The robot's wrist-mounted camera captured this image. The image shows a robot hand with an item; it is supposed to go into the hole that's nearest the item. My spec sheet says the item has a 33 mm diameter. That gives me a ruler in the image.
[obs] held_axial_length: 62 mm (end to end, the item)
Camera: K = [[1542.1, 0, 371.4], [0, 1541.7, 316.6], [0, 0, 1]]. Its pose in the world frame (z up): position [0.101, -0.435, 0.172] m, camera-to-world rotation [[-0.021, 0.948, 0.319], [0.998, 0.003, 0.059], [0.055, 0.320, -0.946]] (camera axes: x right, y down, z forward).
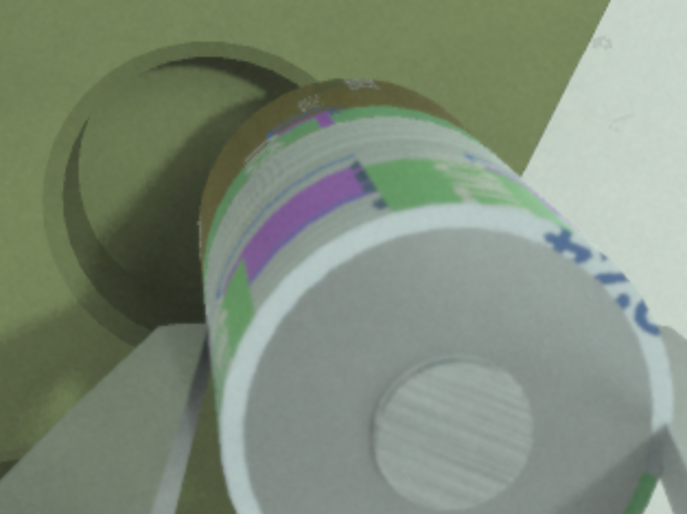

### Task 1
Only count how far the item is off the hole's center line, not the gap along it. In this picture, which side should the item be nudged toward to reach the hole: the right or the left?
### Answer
It should be nudged toward the left.

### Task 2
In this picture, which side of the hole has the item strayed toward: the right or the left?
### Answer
It has strayed toward the right.

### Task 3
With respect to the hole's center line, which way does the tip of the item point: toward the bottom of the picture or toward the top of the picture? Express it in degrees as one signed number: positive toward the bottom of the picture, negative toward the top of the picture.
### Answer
2

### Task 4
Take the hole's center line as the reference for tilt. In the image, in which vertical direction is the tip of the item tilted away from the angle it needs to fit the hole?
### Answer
Down

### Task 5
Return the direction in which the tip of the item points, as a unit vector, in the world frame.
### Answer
[0.03, -0.08, -1.00]

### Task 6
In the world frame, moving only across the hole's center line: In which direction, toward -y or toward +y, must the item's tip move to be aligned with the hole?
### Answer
-y

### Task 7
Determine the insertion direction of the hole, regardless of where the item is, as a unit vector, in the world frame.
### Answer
[0.00, 0.00, -1.00]

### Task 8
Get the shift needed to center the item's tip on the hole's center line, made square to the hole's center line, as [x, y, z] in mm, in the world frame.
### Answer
[0.0, -15.4, 0.0]

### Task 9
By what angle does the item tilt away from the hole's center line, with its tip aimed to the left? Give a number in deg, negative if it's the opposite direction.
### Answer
4

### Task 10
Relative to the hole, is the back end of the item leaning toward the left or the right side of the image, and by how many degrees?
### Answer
Toward the right side, 4 degrees
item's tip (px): (350, 229)
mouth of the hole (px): (211, 209)
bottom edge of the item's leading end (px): (351, 371)
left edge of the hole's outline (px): (60, 211)
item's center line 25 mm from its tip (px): (382, 291)
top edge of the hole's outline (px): (206, 59)
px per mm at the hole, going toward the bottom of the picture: 8.6
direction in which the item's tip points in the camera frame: [-0.13, -0.29, 0.95]

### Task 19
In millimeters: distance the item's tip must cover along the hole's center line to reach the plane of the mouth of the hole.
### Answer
Can't tell exactly when looking along the axis: roughly 0 to 17 mm. A look from the side would help.
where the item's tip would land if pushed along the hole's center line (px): (347, 210)
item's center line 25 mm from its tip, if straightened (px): (361, 300)
